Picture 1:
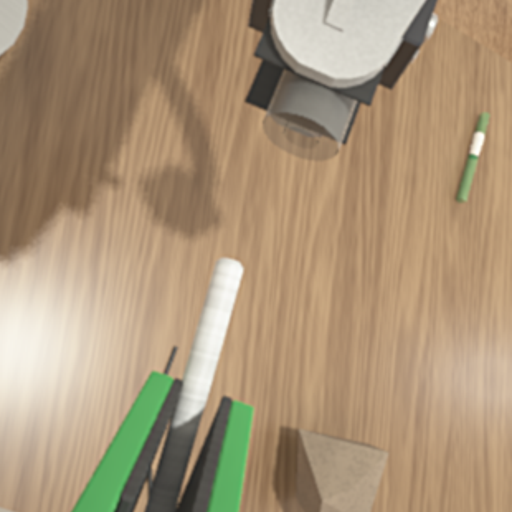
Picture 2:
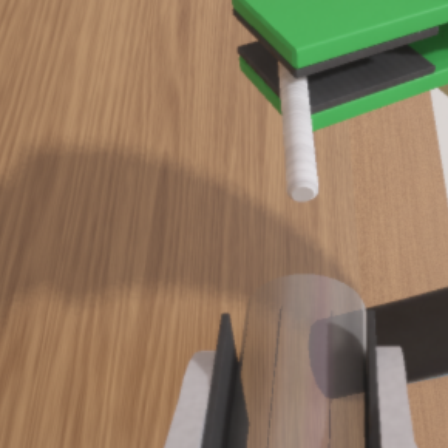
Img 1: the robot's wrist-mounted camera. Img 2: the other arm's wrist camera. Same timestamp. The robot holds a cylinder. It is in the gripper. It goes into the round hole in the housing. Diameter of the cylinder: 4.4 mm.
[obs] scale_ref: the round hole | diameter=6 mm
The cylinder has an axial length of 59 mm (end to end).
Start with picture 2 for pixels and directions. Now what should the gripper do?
Tilt the cylinder's tail end 7° right and 5° farther from the camera, pivoting on its leading end. Shift the cylinder 1.3 mm right and 3.3 mm closer to the camera. Then guide it straight in.
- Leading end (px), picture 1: (230, 261)
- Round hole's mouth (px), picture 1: (300, 138)
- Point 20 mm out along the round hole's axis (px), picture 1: (258, 245)
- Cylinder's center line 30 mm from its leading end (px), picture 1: (176, 453)
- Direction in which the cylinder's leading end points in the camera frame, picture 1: [0.25, -0.96, 0.15]
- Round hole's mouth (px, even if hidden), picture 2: (306, 314)
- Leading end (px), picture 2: (303, 194)
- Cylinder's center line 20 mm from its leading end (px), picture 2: (294, 101)
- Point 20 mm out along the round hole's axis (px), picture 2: (313, 194)
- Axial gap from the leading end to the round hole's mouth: 23.5 mm
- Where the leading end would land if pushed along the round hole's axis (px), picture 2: (292, 332)
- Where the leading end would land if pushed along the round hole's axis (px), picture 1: (281, 135)
